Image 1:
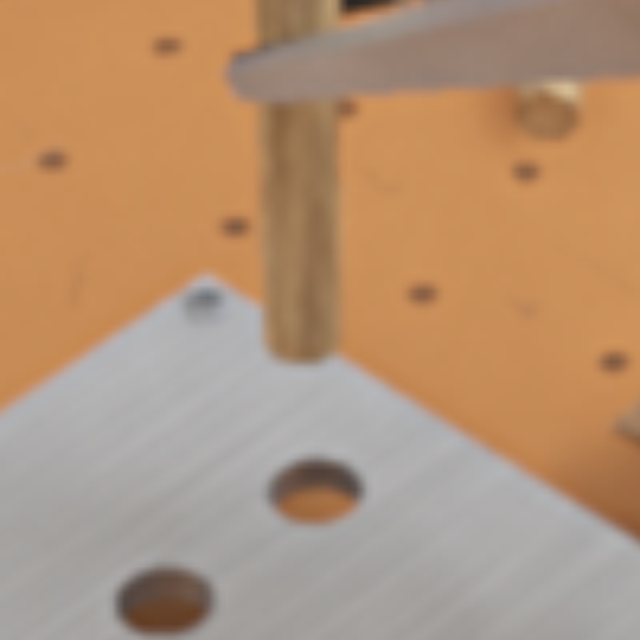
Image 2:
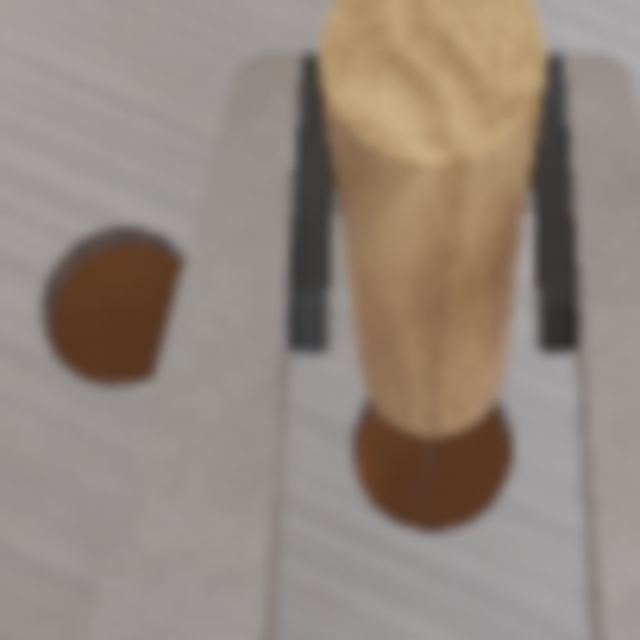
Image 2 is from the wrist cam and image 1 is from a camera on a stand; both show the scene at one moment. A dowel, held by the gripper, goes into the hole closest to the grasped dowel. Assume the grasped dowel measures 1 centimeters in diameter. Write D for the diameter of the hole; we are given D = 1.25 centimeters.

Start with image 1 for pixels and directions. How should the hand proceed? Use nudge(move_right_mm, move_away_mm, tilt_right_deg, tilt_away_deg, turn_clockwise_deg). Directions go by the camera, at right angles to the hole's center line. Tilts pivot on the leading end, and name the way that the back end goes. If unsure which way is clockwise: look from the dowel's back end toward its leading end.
nudge(1.1, -0.5, 0, 0, 0)
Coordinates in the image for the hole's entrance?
(315, 491)
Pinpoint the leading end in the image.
(303, 339)
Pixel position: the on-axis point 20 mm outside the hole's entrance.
(313, 378)
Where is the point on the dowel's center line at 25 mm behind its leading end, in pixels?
(300, 189)
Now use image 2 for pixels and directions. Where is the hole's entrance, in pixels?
(432, 446)
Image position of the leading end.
(433, 359)
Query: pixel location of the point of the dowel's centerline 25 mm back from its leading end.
(433, 273)
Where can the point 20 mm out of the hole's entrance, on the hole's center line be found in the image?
(432, 396)
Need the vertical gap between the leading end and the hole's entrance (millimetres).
26.4
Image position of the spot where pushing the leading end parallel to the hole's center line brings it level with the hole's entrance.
(433, 429)
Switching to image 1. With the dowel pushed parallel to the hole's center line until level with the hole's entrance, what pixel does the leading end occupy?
(306, 488)
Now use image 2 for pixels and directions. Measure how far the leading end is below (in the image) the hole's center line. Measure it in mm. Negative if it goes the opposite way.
-1.2
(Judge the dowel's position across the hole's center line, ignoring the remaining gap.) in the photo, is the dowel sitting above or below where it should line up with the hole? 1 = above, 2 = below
1
